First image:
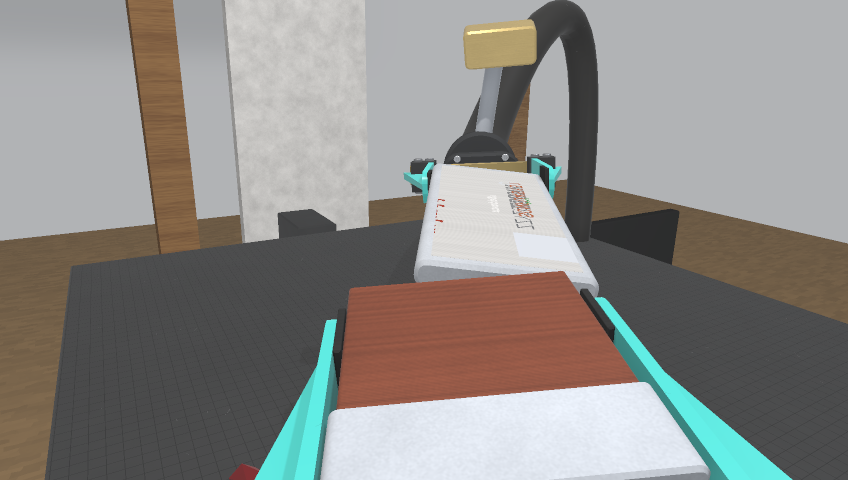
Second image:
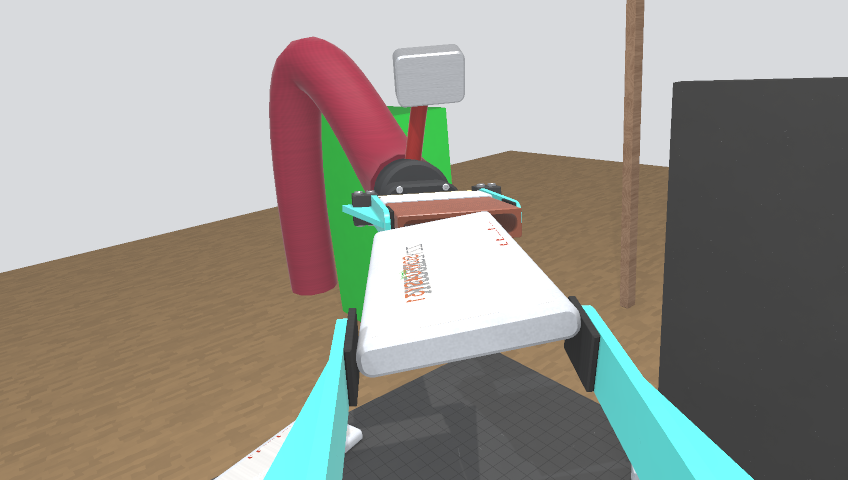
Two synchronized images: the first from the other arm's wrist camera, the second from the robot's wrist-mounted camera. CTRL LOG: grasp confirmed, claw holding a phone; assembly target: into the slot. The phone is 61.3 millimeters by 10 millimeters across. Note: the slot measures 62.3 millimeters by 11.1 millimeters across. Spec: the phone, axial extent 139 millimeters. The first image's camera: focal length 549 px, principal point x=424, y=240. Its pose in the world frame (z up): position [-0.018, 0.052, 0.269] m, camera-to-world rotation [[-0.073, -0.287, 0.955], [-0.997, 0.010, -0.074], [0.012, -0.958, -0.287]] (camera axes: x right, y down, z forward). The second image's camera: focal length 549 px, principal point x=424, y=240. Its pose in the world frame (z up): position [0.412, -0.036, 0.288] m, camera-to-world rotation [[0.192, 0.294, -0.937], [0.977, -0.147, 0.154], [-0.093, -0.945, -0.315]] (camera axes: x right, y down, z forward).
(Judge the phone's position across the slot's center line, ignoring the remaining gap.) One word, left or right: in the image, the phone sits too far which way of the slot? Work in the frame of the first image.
right
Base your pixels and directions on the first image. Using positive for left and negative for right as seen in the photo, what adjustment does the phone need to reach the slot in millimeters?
+16.2 mm
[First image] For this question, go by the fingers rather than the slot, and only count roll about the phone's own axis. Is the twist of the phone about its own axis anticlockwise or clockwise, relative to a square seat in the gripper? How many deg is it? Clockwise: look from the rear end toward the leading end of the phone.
9° anticlockwise
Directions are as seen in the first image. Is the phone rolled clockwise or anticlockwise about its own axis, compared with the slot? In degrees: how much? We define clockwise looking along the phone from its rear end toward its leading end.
9° anticlockwise
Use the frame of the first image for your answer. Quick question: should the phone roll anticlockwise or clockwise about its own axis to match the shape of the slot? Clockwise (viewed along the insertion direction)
Clockwise
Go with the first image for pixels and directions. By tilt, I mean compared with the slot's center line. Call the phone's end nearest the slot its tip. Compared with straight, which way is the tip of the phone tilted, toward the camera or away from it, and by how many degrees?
Toward the camera, 5°
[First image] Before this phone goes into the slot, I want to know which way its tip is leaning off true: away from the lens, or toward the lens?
Toward the lens
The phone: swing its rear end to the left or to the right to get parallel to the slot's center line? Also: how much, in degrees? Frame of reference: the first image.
6° left
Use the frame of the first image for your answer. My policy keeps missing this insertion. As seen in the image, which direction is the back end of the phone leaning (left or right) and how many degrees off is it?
Right, 6 degrees
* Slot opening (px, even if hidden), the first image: x=458, y=301
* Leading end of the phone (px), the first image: x=506, y=284
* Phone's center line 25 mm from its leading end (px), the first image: x=500, y=254
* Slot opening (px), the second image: x=461, y=227
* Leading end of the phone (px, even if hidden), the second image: x=433, y=230
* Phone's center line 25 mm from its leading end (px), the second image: x=436, y=242
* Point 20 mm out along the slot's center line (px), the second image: x=471, y=233
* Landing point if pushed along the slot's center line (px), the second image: x=430, y=228
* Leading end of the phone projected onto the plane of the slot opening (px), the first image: x=511, y=295
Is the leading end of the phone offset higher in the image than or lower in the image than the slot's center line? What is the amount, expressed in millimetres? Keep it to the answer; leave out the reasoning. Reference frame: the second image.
0.1 mm lower
